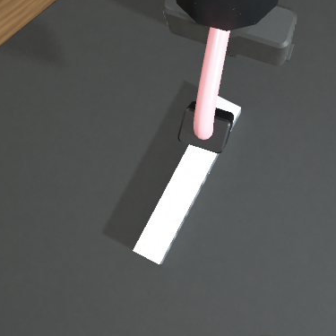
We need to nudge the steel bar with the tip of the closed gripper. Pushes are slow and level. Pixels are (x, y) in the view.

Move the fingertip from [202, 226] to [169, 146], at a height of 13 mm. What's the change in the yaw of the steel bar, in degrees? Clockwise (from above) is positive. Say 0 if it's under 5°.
22
